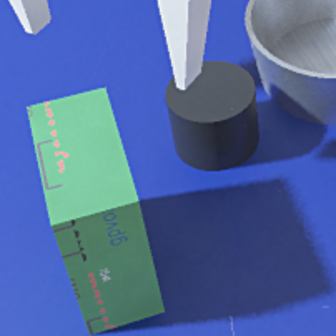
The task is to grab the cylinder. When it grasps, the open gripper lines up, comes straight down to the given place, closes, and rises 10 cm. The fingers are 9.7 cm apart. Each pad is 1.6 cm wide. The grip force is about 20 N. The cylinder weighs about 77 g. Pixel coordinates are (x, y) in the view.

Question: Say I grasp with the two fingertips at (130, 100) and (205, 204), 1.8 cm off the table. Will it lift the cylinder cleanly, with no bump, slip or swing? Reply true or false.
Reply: false
